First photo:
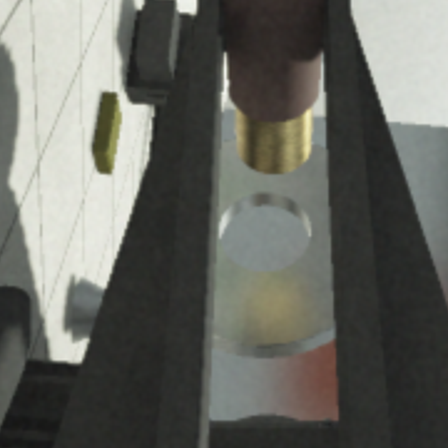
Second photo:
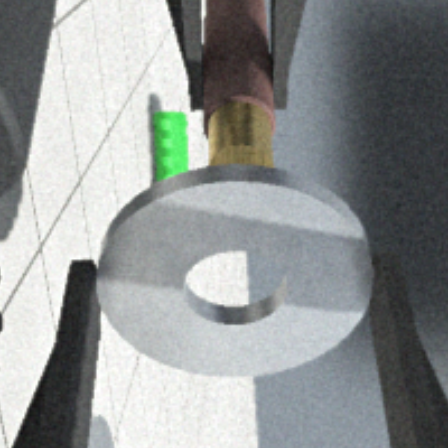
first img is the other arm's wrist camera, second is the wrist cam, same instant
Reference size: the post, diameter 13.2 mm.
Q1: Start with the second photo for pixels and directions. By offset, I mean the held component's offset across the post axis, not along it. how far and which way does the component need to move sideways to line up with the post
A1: 1.7 mm right
